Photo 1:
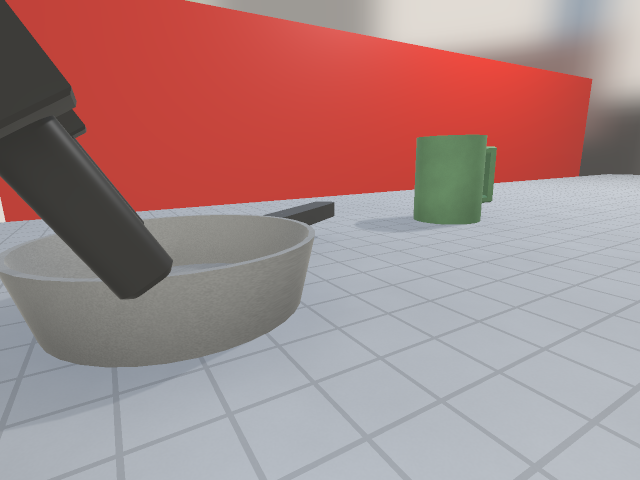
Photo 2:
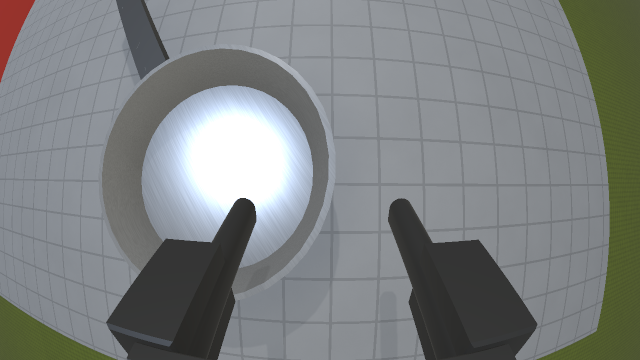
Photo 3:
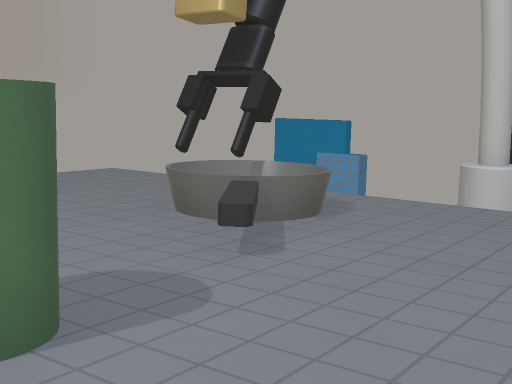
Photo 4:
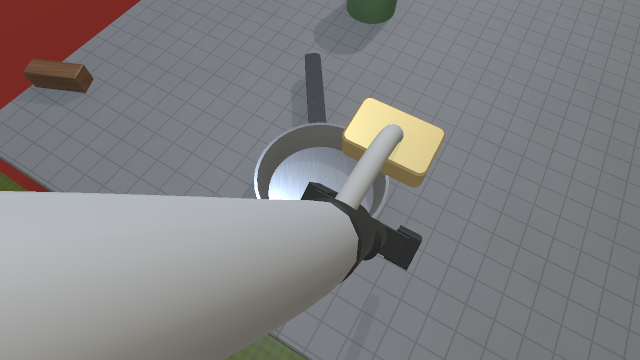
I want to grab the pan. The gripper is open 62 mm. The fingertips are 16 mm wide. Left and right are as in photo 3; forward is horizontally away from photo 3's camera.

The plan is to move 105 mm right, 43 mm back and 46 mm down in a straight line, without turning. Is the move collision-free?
No.
